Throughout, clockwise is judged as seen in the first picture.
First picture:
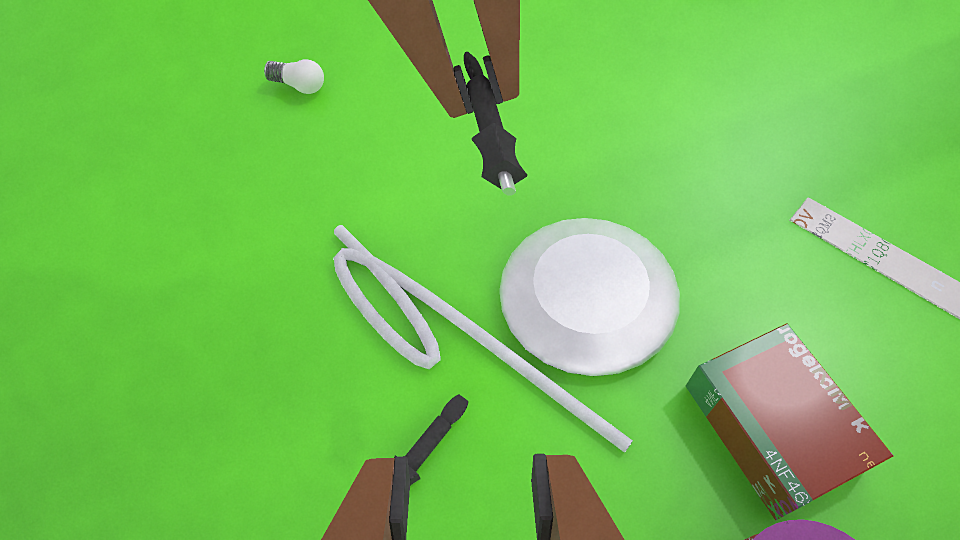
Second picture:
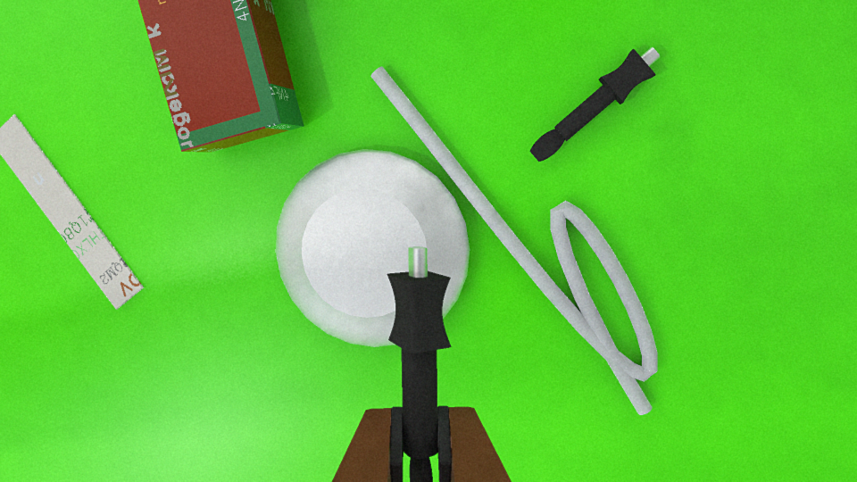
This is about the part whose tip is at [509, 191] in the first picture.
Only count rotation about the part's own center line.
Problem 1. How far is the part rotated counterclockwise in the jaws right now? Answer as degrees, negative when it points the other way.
25
